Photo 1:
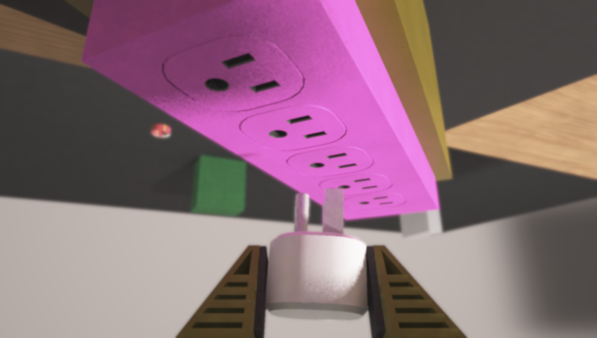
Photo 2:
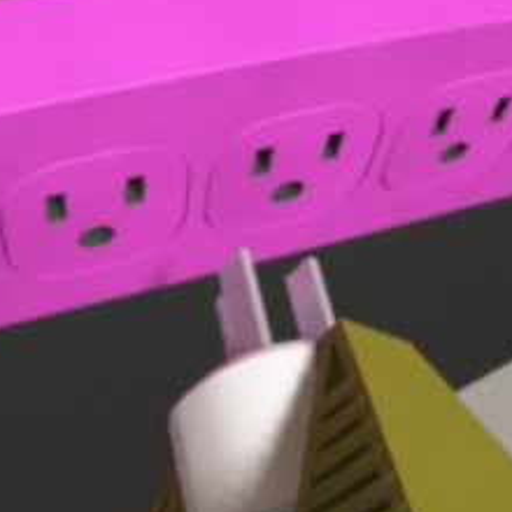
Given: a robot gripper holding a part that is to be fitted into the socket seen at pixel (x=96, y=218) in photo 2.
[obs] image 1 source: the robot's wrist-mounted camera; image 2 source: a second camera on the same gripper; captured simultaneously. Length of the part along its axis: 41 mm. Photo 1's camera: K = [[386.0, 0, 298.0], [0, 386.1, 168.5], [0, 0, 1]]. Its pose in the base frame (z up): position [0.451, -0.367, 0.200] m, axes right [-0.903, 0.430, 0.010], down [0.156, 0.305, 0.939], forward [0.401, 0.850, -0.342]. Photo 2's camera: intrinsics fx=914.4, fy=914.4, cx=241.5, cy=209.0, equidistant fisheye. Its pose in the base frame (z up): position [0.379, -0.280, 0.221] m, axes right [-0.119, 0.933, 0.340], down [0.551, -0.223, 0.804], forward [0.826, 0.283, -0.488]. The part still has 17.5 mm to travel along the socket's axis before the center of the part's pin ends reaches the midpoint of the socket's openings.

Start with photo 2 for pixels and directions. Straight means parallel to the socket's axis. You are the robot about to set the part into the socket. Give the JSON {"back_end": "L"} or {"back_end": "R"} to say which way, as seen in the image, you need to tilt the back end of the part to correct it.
{"back_end": "R"}
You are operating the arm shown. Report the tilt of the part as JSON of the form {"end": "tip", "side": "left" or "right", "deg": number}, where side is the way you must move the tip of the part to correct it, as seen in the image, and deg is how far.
{"end": "tip", "side": "left", "deg": 8}
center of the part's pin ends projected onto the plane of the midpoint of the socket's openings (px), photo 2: [212, 190]
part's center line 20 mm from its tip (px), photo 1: [317, 249]
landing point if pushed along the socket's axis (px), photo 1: [317, 150]
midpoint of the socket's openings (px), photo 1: [293, 130]
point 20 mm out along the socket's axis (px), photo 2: [131, 326]
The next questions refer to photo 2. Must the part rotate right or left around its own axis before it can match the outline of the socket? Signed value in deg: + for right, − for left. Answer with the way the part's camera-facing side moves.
-25
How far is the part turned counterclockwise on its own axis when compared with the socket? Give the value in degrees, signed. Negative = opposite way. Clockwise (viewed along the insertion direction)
-25
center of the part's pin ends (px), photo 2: [249, 279]
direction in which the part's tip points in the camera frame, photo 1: [0.05, -0.89, 0.46]
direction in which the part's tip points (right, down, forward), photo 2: [-0.21, -0.83, 0.52]
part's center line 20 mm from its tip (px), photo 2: [278, 397]
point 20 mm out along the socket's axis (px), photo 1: [293, 187]
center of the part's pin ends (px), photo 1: [318, 195]
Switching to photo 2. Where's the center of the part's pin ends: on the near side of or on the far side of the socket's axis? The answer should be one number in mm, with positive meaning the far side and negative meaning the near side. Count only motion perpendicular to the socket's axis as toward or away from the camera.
+4.2
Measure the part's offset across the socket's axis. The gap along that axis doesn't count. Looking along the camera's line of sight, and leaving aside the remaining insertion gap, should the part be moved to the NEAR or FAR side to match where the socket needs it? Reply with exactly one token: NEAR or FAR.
NEAR
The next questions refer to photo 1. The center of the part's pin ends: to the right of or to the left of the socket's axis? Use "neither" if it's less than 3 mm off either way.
right
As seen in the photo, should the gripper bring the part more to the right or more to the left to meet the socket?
It should bring it more to the left.
